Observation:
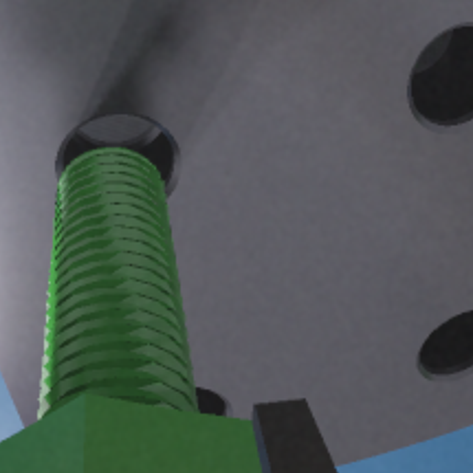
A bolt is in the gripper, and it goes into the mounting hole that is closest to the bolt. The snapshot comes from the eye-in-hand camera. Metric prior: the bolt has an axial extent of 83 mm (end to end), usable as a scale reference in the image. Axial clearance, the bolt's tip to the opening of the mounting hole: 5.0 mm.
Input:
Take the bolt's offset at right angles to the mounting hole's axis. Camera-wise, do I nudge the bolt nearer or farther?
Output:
nearer
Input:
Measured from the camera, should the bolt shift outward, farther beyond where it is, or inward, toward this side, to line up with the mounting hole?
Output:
Inward
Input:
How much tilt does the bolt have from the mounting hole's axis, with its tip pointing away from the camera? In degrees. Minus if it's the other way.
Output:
-0.1
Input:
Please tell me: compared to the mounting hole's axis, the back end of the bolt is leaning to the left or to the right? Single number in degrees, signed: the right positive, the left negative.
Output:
0.0
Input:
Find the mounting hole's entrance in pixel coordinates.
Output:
(118, 167)
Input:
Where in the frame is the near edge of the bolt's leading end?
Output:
(107, 148)
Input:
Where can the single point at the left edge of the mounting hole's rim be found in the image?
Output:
(62, 170)
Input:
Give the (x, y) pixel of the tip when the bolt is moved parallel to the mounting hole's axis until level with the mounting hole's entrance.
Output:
(109, 177)
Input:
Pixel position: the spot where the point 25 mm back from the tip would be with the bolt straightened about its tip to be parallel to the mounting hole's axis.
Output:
(113, 274)
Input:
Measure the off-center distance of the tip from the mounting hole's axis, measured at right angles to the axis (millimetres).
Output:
2.7 mm
